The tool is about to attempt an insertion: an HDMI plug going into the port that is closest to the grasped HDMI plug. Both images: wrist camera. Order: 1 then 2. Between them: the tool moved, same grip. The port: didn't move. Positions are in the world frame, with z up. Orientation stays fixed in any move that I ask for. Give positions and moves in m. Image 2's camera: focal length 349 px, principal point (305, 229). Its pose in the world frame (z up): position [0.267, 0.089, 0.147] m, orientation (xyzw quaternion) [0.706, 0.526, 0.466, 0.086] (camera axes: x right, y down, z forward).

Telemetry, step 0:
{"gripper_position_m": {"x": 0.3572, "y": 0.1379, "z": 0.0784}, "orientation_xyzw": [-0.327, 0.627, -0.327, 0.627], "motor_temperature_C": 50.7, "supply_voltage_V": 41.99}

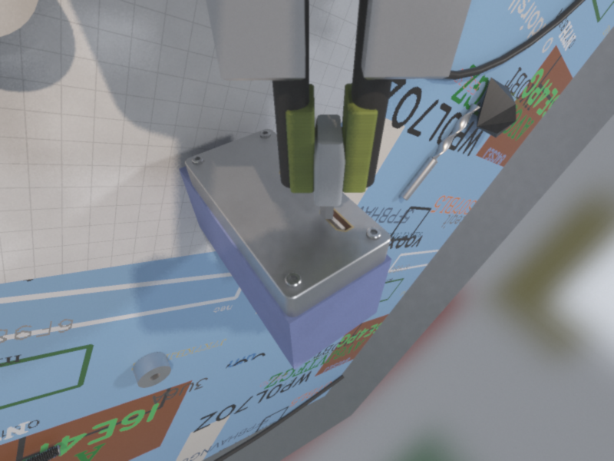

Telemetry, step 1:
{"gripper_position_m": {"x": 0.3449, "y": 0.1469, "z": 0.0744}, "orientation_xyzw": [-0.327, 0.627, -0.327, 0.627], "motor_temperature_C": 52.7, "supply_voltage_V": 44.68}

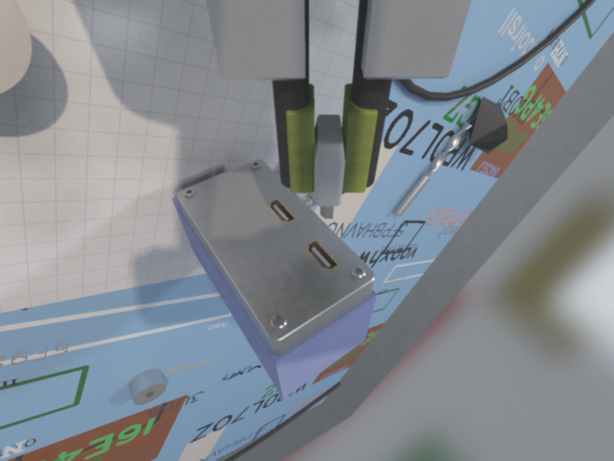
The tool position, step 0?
{"x": 0.3572, "y": 0.1379, "z": 0.0784}
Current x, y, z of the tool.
{"x": 0.3449, "y": 0.1469, "z": 0.0744}
